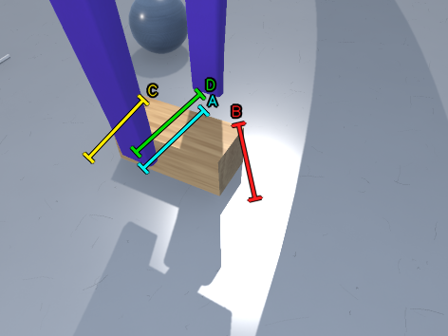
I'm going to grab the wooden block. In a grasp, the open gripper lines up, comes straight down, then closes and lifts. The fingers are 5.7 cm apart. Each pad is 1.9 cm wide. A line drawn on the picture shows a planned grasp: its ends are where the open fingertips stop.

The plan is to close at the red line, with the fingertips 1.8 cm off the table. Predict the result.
It slips out as the fingers close.
